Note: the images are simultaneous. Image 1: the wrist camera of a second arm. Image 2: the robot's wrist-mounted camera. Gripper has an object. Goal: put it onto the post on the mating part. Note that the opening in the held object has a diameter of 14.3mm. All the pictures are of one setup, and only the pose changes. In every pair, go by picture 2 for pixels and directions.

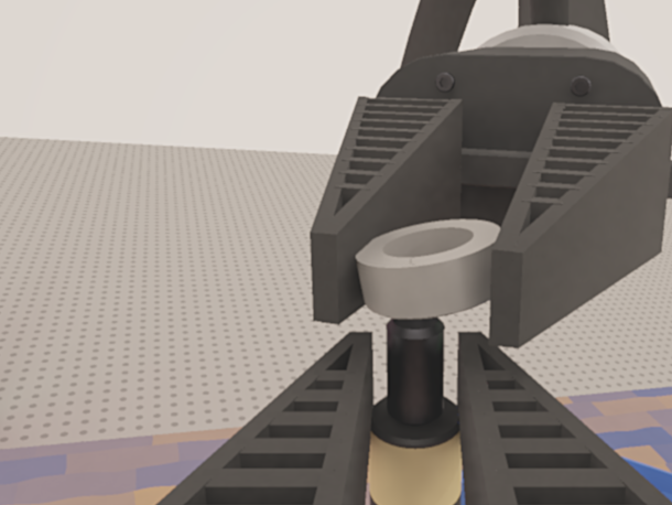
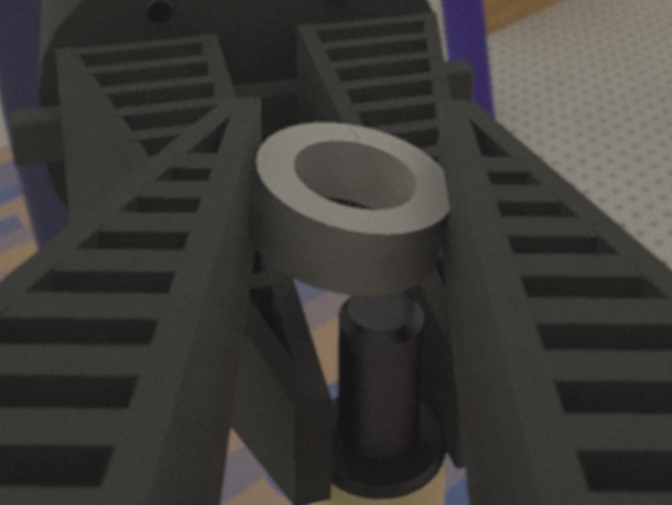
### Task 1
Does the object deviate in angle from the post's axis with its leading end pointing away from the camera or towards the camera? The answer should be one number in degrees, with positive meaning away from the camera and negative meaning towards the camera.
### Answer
0

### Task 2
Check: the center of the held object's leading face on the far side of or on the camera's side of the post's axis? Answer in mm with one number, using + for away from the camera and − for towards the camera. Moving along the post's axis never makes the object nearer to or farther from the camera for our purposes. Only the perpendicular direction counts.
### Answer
3.6

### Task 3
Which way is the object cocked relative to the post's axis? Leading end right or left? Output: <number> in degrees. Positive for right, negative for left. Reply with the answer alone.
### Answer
-10

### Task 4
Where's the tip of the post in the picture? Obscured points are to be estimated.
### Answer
(381, 308)

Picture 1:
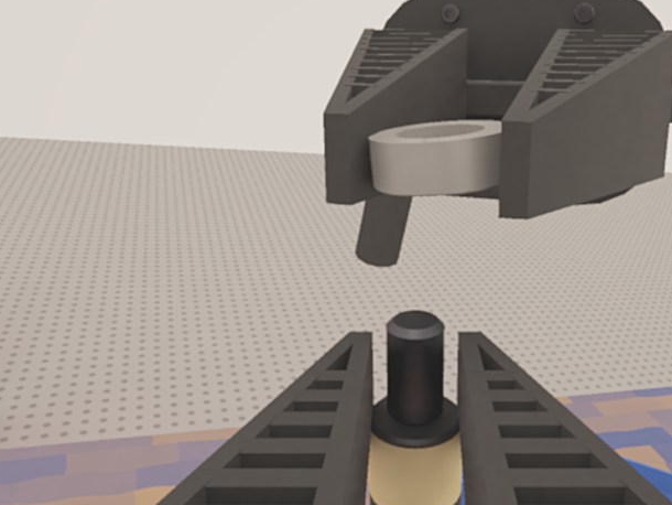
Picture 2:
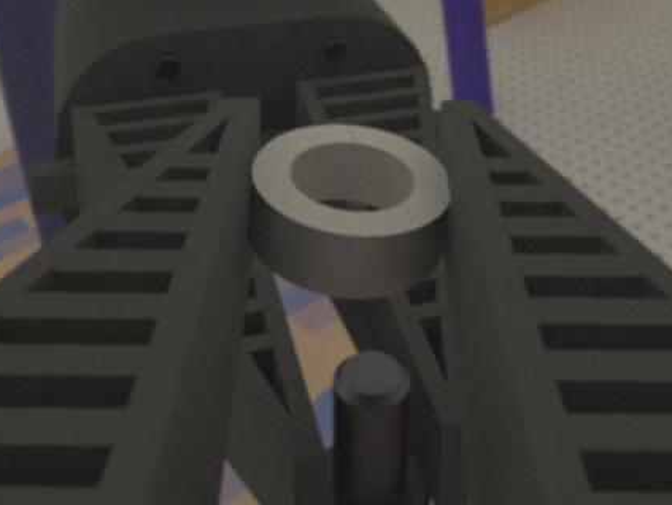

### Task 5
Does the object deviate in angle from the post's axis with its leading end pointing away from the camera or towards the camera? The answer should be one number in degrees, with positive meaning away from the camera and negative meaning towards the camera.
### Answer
0

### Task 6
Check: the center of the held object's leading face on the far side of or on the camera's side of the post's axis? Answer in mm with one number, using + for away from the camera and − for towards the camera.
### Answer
-4.1

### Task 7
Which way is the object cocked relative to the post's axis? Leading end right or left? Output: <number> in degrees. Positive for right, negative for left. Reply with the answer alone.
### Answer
-5

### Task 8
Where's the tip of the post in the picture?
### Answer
(371, 372)

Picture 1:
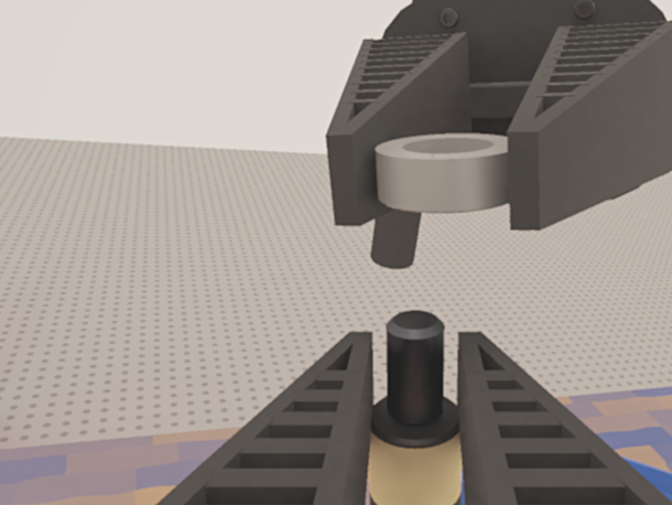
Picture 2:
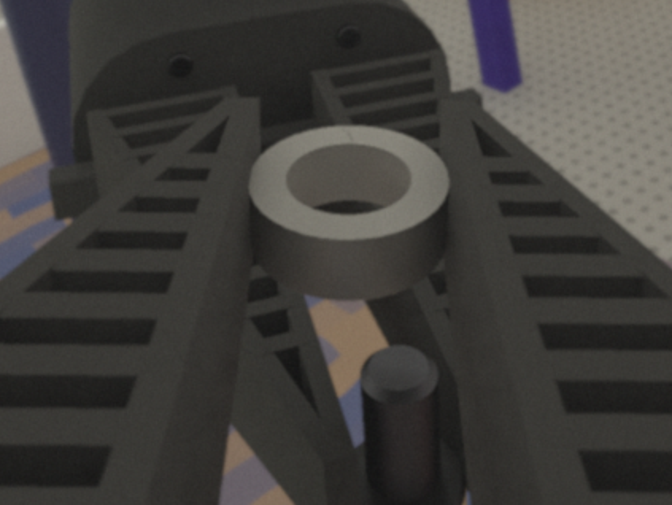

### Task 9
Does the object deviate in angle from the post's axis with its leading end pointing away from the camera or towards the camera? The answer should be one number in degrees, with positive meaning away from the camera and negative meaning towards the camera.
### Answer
0

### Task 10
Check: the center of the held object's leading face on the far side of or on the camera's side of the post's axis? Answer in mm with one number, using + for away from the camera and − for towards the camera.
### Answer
-2.1

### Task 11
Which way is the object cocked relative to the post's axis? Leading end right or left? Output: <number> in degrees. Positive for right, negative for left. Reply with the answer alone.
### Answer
-3

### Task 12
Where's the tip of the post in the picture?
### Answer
(398, 367)
